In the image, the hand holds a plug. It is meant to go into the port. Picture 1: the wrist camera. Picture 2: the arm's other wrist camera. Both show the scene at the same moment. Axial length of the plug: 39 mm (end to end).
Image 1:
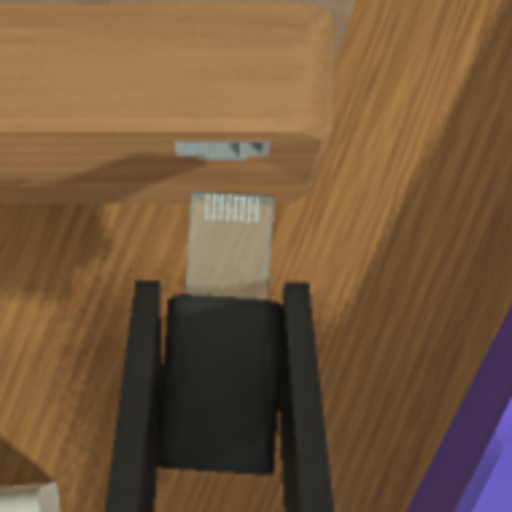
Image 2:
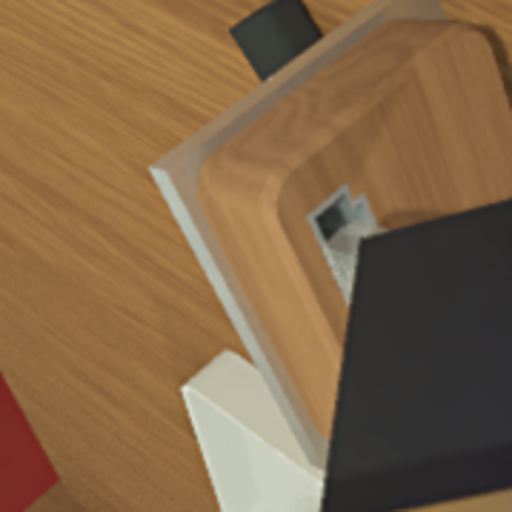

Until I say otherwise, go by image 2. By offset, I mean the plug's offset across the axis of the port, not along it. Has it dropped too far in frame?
Yes
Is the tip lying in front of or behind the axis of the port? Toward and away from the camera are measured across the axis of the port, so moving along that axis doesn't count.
In front
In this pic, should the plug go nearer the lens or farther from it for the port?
Farther
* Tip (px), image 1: (232, 197)
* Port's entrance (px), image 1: (222, 148)
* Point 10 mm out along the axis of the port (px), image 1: (221, 214)
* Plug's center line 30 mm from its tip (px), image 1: (219, 406)
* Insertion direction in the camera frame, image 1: [0.01, -1.00, 0.05]
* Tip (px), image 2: (349, 263)
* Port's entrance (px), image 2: (343, 236)
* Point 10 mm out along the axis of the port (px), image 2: (387, 247)
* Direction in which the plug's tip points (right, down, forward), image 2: [-0.70, -0.25, 0.66]
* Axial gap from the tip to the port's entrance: 8.8 mm
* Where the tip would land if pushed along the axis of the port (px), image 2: (311, 253)
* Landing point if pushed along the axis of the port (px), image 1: (233, 137)
